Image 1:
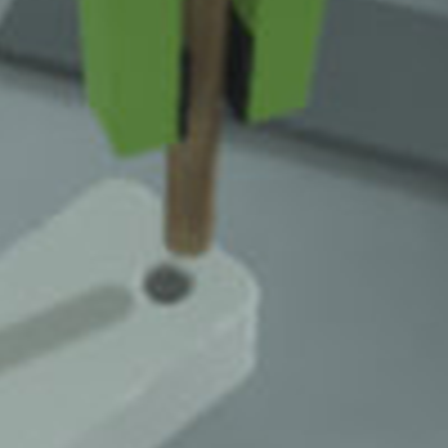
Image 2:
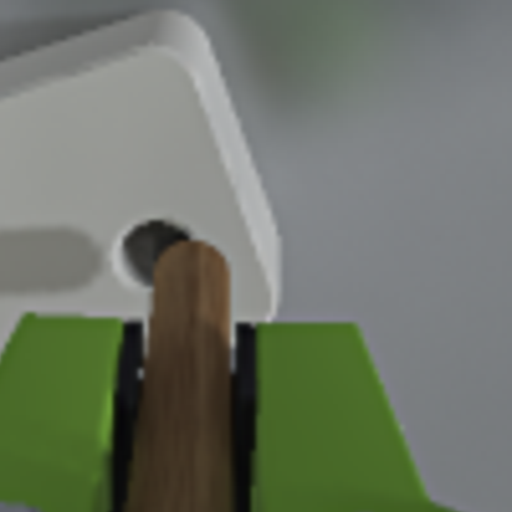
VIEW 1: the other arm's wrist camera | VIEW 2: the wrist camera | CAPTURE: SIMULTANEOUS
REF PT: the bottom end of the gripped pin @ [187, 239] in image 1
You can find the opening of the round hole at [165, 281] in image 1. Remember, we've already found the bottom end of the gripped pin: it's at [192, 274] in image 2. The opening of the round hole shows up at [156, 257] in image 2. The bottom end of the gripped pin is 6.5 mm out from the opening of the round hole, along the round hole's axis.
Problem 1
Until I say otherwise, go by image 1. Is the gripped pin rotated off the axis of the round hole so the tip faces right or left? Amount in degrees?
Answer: 1° left
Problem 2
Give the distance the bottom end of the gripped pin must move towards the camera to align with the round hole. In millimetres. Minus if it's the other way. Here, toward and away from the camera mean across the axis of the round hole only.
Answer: +2.3
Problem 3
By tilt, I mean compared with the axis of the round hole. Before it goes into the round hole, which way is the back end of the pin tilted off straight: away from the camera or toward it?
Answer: The back end is tilted 2° away from the camera.
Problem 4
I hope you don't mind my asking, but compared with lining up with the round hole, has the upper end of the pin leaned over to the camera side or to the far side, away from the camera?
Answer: Far side
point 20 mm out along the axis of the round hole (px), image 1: [165, 187]
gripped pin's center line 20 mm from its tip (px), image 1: [193, 137]
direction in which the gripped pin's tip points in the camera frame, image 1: [0.02, 0.54, 0.84]
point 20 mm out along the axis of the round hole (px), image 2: [139, 337]
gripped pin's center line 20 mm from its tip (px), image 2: [188, 356]
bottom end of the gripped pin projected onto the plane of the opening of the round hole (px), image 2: [195, 250]
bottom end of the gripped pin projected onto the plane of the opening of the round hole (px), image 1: [187, 269]
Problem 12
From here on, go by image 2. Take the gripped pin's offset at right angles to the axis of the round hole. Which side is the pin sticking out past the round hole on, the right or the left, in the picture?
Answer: right
